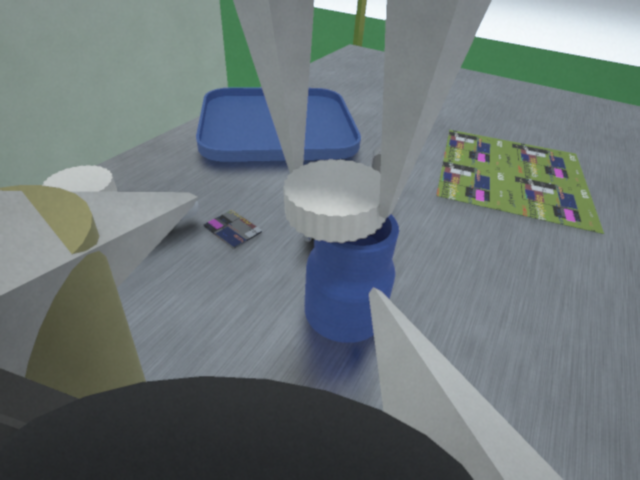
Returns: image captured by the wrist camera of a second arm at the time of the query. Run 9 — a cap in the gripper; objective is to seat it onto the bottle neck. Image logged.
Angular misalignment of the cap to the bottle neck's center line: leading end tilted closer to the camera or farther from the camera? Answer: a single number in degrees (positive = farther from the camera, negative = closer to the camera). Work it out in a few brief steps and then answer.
If it were straight, the cap would be seen about 54° from end-on
It's seen about 55° from end-on
Its tail end leans 55 - 54 = 1° farther from the camera, so its leading end points closer to the camera
Answer: -1
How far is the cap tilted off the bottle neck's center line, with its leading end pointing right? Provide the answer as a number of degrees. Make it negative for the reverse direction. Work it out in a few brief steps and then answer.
Leading end at (335, 210)
10 mm back along its center line: (336, 190)
If it were straight, that would be at (337, 190)
The difference has a component of 1.4 px left
At about 2.38 px/mm, that's 1.4 / 2.38 = 0.6 mm
Its tail end leans asin(0.6 / 10) = 3° that way, so its leading end points right
Answer: 3
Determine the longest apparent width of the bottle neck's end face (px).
80
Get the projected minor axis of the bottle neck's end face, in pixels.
49
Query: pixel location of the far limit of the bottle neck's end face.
(359, 200)
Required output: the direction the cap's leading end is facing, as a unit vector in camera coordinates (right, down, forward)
[0.00, 0.77, 0.64]
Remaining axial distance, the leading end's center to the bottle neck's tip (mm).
7.4 mm
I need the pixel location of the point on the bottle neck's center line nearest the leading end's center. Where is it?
(359, 209)
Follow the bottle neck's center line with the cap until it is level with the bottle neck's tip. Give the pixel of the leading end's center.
(334, 223)
